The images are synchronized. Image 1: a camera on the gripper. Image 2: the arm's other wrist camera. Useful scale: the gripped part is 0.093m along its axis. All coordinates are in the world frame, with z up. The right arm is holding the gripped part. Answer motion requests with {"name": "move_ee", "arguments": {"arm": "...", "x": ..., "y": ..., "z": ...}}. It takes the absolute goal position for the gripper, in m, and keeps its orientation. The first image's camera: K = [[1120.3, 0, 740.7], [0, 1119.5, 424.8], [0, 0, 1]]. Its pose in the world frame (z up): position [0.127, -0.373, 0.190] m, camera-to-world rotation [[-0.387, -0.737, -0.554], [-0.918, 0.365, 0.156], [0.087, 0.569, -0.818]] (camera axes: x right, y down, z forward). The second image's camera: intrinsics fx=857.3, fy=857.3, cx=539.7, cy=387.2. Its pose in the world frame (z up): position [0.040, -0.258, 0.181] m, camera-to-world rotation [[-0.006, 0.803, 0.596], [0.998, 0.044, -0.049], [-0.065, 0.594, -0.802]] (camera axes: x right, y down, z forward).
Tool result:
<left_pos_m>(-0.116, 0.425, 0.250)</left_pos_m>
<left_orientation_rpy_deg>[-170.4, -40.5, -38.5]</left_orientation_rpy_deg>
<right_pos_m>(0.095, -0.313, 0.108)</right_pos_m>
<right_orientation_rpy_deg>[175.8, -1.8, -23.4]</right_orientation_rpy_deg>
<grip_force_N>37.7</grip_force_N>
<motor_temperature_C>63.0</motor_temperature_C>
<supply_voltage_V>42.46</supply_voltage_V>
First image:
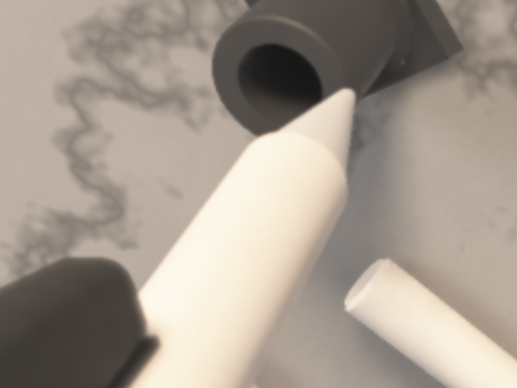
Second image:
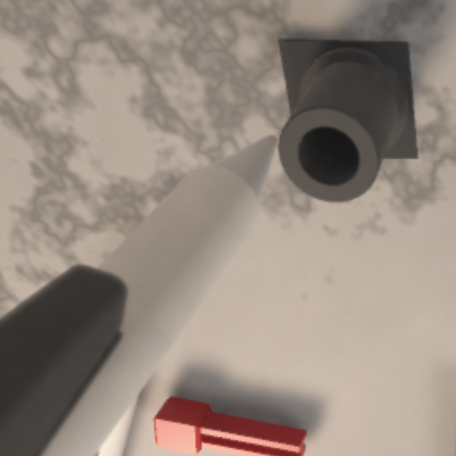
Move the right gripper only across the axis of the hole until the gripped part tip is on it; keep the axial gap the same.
{"name": "move_ee", "arguments": {"arm": "right", "x": 0.099, "y": -0.304, "z": 0.107}}
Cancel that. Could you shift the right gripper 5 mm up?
{"name": "move_ee", "arguments": {"arm": "right", "x": 0.095, "y": -0.313, "z": 0.113}}
